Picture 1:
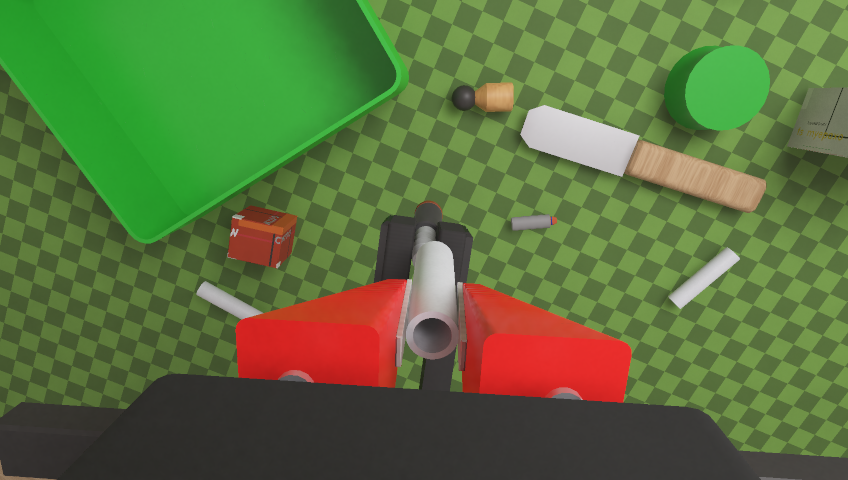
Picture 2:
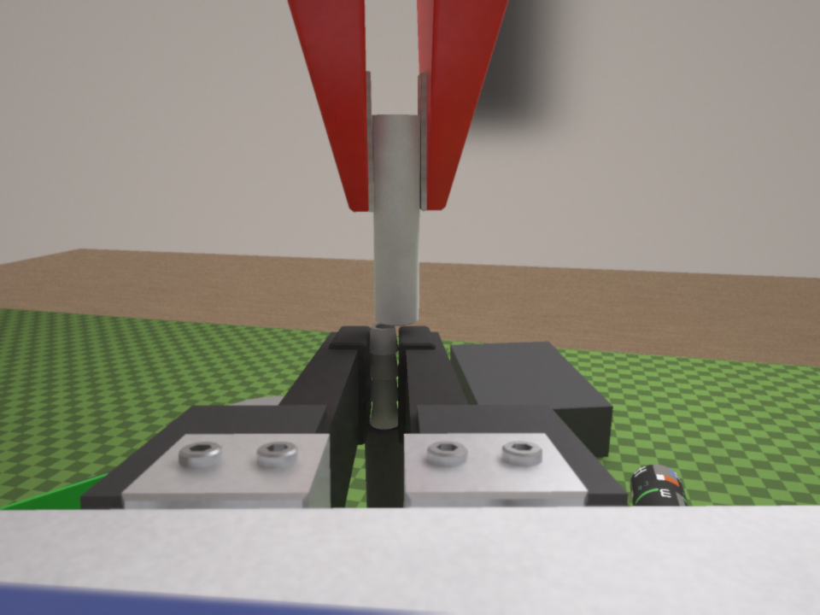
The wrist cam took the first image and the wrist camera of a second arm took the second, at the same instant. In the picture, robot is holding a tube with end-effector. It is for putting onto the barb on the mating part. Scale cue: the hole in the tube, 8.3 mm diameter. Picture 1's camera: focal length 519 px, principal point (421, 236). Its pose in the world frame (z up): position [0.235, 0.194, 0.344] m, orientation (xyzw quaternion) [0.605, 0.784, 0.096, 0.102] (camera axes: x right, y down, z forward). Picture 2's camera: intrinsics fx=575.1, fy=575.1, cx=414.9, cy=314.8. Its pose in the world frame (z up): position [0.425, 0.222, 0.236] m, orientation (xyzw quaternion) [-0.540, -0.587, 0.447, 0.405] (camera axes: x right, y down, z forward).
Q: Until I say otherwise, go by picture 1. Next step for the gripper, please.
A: Move the tube 3.6 mm to the left and 1.7 mm away from the viewer. Then slide it straight on.
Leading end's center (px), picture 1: (434, 258)
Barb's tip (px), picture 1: (422, 261)
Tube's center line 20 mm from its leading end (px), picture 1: (433, 283)
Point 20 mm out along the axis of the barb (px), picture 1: (419, 285)
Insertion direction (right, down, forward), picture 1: [0.05, -0.28, 0.96]
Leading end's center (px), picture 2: (396, 319)
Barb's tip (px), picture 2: (382, 326)
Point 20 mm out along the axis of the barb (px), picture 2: (381, 248)
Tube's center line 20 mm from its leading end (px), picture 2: (396, 242)
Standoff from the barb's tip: 1.2 mm
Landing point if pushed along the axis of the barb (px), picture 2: (396, 324)
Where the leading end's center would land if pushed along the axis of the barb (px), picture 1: (434, 257)
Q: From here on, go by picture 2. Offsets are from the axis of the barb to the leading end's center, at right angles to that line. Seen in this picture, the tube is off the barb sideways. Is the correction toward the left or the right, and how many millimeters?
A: Toward the left, 3.6 mm
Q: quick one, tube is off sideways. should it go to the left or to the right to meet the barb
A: to the left
